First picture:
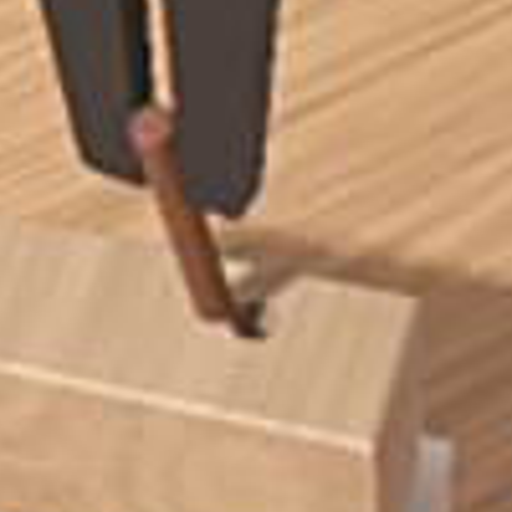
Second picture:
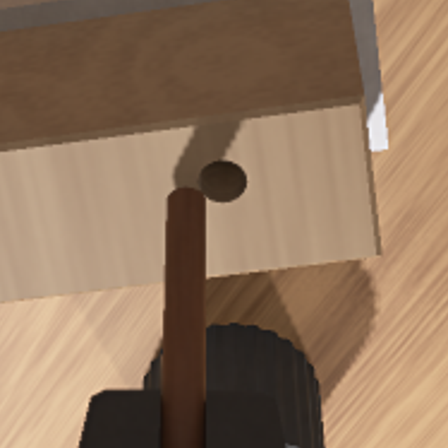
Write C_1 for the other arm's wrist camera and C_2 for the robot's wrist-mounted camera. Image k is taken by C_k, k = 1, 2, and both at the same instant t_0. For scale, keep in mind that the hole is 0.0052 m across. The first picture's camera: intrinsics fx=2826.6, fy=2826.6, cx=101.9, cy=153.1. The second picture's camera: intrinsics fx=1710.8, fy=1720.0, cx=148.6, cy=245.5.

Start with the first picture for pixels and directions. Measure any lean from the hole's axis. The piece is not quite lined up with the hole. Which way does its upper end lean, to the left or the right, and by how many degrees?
To the left, 7°
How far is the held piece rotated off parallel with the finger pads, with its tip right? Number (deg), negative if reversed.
0
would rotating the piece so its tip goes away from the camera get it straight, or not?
no
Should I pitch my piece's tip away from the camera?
No.
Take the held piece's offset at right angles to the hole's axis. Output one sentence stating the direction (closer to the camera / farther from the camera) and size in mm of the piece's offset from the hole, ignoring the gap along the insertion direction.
The piece is 0.9 mm farther from the camera.
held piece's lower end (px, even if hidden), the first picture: x=215, y=307
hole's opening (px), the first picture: x=254, y=321
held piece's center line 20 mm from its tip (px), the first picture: x=184, y=217
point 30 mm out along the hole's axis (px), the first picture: x=243, y=124
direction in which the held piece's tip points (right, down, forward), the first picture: [0.18, 0.48, 0.86]
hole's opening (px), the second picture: x=222, y=181
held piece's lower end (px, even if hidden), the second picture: x=186, y=197
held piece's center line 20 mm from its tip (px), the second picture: x=184, y=343
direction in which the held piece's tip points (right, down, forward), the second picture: [0.03, -0.73, 0.69]
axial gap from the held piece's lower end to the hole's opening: 1.5 mm
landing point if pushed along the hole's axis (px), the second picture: x=186, y=190
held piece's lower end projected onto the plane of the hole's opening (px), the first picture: x=215, y=317
